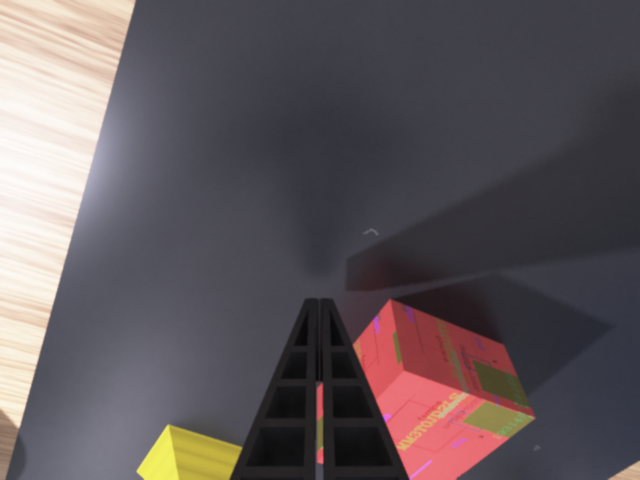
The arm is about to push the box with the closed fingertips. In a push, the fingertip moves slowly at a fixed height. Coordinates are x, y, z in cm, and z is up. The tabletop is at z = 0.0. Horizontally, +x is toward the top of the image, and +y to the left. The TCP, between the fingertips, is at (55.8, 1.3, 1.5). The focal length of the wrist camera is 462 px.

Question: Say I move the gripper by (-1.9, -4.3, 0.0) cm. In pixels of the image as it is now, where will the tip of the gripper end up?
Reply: (430, 350)

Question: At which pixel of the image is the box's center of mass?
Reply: (413, 401)

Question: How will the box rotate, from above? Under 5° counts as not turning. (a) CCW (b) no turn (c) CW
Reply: c
